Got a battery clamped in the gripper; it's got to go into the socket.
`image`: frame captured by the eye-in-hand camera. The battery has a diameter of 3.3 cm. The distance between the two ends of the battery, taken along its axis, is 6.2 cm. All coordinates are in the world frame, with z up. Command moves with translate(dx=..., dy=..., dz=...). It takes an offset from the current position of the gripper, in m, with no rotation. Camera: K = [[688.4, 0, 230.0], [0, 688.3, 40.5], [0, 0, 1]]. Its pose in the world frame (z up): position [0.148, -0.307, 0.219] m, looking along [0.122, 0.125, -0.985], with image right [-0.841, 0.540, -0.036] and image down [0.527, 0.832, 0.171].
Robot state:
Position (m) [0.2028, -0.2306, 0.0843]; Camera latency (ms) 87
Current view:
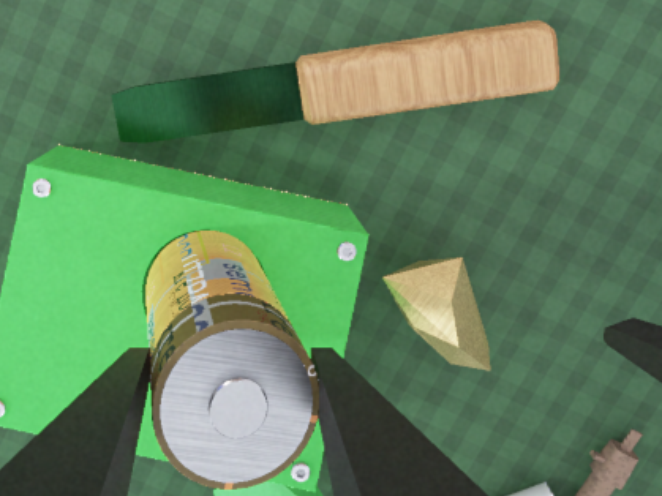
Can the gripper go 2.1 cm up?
translate(dx=0.0000, dy=0.0000, dz=0.0210)
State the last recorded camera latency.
87 ms
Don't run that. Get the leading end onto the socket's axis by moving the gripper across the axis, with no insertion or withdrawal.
translate(dx=0.0012, dy=0.0017, dz=0.0004)
